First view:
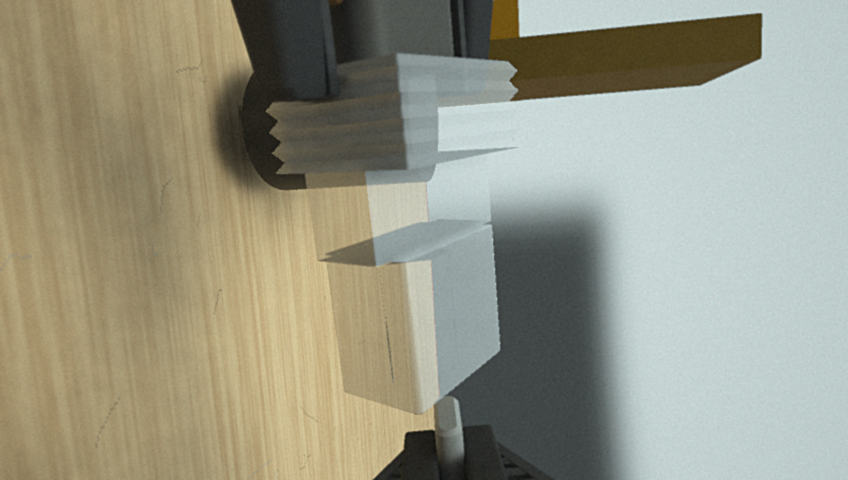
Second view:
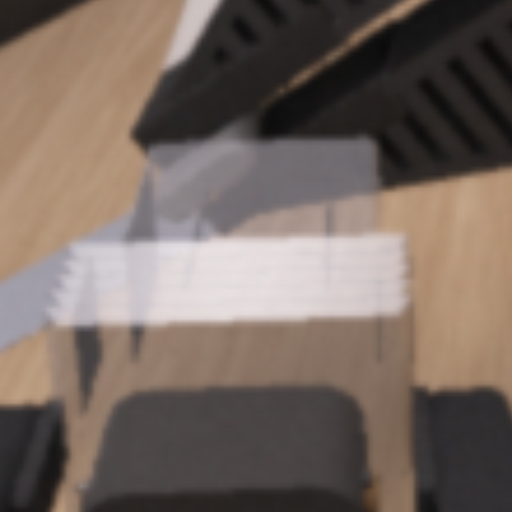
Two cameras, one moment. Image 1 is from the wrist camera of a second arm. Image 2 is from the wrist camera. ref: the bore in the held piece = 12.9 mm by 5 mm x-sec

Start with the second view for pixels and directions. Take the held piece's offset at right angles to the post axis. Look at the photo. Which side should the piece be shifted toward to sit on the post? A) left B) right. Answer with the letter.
A
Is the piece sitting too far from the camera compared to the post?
No
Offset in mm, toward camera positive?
4.1 mm
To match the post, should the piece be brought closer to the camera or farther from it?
Farther
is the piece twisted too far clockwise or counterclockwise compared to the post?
clockwise
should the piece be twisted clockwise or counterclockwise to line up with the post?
counterclockwise
